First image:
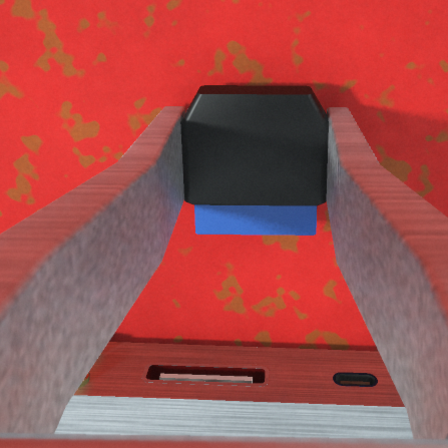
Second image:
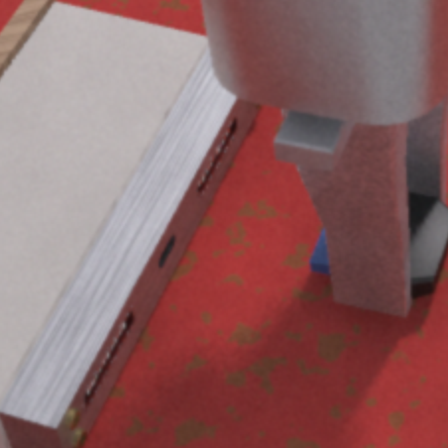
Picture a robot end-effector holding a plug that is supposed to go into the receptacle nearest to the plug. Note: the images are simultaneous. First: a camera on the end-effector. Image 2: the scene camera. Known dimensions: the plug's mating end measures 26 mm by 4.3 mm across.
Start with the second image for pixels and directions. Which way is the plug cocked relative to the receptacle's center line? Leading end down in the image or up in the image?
down

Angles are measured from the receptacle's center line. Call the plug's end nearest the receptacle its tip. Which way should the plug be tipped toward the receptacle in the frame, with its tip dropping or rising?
rising

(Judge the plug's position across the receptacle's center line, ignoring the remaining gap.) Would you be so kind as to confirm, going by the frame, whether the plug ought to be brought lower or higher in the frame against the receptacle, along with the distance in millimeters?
Higher, 11.3 mm

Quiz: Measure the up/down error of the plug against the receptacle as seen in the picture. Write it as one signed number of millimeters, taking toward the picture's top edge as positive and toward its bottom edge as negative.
-11.3 mm

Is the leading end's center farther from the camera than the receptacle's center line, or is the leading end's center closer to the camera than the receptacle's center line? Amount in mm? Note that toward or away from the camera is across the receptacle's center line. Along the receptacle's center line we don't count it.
closer, 2.3 mm

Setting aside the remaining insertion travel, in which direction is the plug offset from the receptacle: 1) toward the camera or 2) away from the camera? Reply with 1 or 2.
1

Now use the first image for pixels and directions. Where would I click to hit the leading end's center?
x=256, y=230

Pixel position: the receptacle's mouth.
x=206, y=374

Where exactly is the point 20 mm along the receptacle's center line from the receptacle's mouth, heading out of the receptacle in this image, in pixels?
x=206, y=296

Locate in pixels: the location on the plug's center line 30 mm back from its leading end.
x=254, y=98

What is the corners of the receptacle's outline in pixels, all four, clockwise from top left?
x=149, y=364, x=265, y=368, x=264, y=383, x=145, y=379

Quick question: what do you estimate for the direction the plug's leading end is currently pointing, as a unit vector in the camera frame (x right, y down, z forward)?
[0.00, 0.95, 0.31]

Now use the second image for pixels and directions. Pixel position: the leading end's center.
x=325, y=228

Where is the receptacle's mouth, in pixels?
x=218, y=156

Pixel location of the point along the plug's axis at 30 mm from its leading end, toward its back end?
x=438, y=251

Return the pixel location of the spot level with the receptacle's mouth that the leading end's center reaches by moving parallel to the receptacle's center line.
x=204, y=197

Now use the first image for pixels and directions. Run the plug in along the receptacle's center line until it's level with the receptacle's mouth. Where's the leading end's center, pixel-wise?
x=252, y=360

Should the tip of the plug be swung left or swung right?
It should be swung left.

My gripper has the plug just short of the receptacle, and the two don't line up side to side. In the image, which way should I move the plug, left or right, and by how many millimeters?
Left, 10.7 mm

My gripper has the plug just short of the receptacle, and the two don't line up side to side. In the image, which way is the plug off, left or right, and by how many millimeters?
Right, 10.7 mm
